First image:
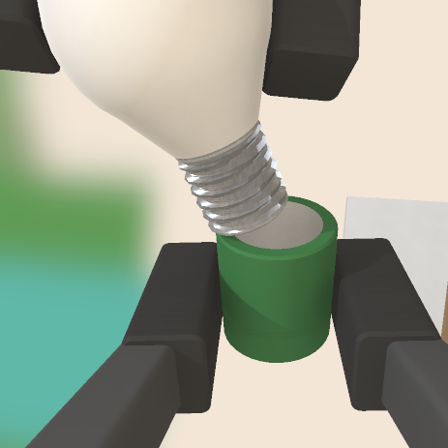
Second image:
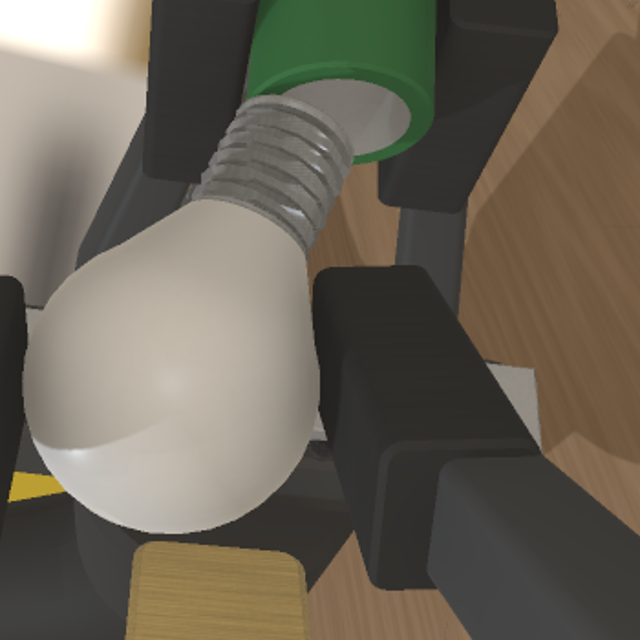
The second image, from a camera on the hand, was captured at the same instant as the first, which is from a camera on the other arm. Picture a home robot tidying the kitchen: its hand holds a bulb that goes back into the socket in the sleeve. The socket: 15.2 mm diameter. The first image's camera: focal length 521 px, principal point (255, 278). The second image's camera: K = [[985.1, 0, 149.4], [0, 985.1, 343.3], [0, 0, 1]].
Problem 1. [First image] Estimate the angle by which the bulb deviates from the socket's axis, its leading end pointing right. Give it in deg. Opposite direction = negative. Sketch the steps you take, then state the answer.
Leading end at (249, 211)
30 mm back along its center line: (163, 20)
If it were straight, that would be at (241, 3)
The difference has a component of 79.2 px left
At about 7.85 px/mm, that's 79.2 / 7.85 = 10.1 mm
Its tail end leans asin(10.1 / 30) = 20° that way, so its leading end points right
Answer: 20
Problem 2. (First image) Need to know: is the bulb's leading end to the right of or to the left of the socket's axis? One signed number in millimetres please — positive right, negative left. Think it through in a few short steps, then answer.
Leading end at (249, 211), socket at (276, 223)
Gap along the axis ≈ 2.3 mm
Pushed straight in, it lands at (249, 224)
Its miss has a component of 26.6 px left
Scale that way ≈ 6.12 px/mm
Offset = 26.6 / 6.12 = 4.3 mm
Answer: -4.3
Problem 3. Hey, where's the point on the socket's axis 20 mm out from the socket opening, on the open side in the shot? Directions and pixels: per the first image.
(276, 100)
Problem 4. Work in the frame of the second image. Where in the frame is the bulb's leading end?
(296, 135)
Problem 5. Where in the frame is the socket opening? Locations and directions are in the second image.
(337, 120)
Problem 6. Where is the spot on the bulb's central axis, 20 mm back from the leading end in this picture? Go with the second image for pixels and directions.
(218, 289)
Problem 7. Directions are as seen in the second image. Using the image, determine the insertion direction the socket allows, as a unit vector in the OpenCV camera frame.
[0.11, -0.94, 0.33]
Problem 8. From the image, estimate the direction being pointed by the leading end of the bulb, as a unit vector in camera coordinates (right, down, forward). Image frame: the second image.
[0.44, -0.85, 0.30]
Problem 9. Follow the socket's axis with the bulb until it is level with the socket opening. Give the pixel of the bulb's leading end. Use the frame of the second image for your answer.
(297, 116)
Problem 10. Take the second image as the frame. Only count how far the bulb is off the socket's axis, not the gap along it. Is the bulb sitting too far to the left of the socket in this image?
Yes
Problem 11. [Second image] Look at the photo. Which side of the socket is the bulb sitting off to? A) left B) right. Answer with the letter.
A
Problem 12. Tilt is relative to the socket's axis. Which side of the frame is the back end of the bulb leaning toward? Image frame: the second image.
Left
